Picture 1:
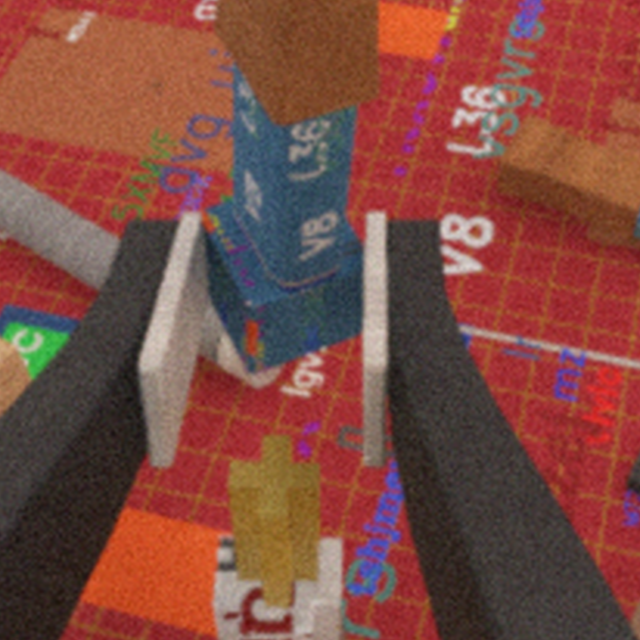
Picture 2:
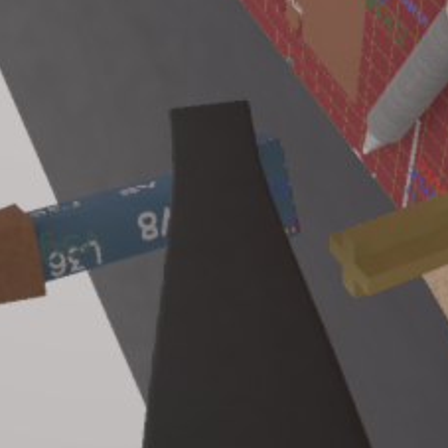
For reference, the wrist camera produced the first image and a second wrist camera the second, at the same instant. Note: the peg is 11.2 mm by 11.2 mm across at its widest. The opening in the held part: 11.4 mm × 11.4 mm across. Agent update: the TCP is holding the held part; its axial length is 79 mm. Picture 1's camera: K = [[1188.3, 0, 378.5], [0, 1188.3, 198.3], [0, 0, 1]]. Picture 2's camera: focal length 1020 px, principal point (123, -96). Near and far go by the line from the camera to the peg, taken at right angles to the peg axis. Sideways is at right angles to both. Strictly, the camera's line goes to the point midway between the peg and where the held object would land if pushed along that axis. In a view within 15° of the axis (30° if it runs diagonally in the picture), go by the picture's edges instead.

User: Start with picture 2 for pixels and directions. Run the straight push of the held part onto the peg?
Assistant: No. Tilt the held part's back end 2.8° toward the bottom of the picture, pivoting on its leading end. Turn it 27.5° clockwise, as seen from its back end. Move the held part 16.9 mm toward the bottom of the picture and 17.9 mm nearer to the camera. Then push it straight on.
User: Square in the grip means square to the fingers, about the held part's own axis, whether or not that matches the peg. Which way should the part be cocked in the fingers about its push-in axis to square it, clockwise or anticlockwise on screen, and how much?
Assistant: clockwise, 27.7°
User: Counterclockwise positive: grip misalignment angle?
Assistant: +27.7°
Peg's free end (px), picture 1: (274, 474)
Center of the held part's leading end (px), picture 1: (281, 307)
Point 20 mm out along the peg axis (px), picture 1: (270, 389)
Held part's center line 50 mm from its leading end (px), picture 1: (296, 23)
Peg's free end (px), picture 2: (348, 264)
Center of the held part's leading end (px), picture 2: (271, 180)
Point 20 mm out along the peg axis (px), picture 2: (236, 306)
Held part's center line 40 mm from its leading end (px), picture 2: (59, 239)
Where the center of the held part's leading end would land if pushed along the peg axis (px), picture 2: (274, 179)
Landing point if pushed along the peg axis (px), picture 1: (282, 310)
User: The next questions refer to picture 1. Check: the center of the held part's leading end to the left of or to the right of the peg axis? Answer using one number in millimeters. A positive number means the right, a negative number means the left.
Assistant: +1.7
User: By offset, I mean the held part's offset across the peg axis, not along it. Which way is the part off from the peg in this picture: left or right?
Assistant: right
